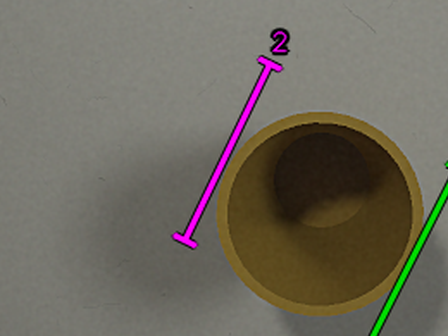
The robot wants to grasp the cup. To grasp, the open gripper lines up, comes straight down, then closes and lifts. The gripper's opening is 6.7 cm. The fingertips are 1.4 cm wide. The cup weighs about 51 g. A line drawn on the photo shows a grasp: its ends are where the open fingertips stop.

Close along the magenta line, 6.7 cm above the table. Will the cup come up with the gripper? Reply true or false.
false
